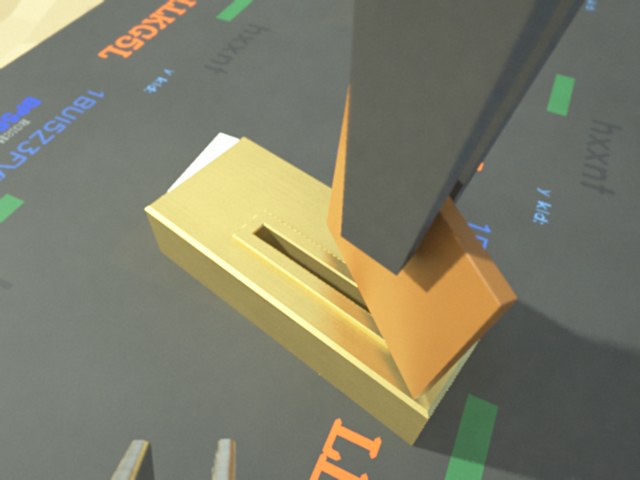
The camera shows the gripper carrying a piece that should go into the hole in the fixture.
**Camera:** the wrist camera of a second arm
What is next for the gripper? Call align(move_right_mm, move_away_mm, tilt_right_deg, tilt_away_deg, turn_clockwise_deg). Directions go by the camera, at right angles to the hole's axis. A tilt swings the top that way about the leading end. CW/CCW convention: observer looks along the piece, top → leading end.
align(-13.3, 8.4, -4, 5, -29)

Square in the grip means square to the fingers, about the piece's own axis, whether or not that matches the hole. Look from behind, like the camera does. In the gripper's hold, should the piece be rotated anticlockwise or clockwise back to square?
It should be rotated anticlockwise by 29 degrees.
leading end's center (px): (371, 301)
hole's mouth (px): (330, 276)
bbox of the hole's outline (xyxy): [253, 224, 417, 339]
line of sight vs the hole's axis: 33°
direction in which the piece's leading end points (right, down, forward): [-0.08, 0.54, 0.84]
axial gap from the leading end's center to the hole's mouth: 3.3 mm
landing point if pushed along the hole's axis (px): (370, 307)
